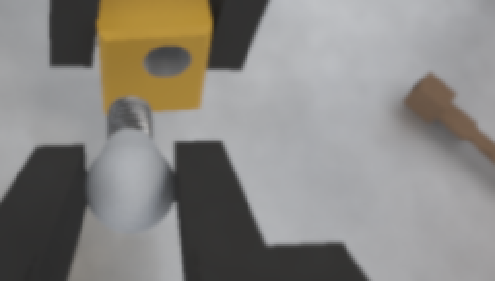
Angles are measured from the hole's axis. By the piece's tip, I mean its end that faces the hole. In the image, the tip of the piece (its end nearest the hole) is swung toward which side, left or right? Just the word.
right

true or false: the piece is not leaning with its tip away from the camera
false

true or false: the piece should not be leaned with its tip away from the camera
true

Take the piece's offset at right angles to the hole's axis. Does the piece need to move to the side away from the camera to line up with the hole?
No

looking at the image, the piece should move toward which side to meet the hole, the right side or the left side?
the right side

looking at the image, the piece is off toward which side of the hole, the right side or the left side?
the left side
